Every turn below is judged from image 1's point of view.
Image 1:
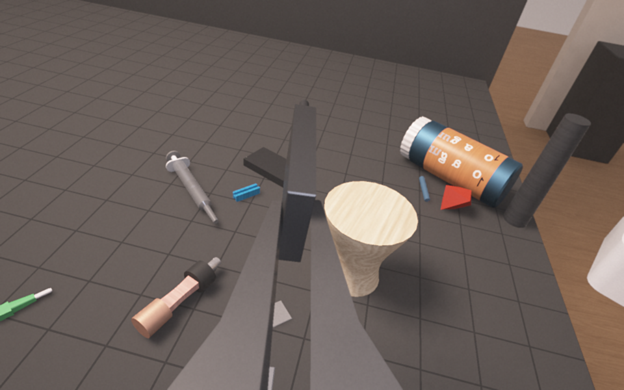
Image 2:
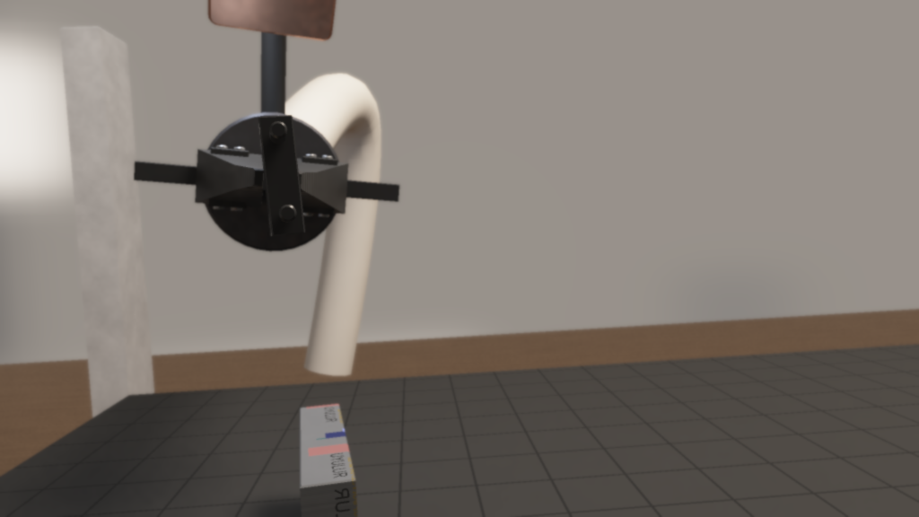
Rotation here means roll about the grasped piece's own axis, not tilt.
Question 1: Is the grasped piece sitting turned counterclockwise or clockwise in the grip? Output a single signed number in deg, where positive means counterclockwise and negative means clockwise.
-10

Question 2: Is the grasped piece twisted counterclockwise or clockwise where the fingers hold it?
clockwise
